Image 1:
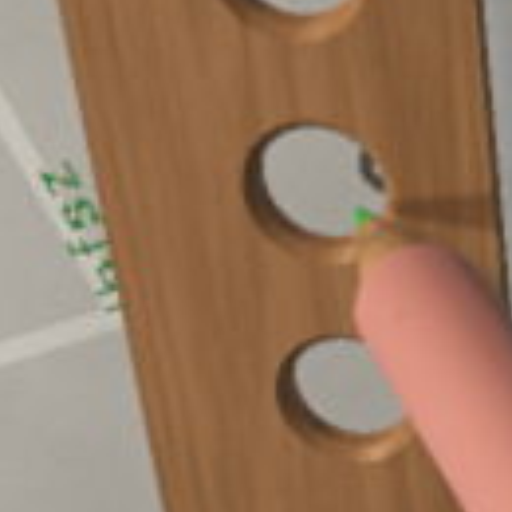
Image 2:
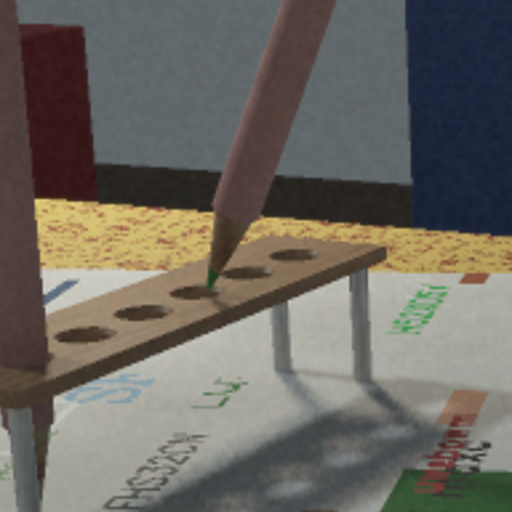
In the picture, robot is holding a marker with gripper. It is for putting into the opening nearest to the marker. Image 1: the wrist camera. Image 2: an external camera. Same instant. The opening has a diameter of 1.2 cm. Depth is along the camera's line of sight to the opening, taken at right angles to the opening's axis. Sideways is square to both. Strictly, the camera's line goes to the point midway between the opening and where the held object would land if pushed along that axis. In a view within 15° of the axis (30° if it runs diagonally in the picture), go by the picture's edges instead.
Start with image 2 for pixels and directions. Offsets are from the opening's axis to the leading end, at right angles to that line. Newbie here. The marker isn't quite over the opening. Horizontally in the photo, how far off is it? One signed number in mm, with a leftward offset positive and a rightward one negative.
-2.6 mm
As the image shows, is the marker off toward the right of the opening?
Yes
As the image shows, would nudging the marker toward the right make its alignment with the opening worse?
Yes
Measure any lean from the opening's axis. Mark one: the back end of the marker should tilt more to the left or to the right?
left
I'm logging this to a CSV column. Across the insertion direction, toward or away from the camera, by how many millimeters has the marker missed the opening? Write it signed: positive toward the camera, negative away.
3.2
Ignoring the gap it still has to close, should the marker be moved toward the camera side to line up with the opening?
No
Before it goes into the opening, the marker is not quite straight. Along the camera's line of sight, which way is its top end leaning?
Toward the camera
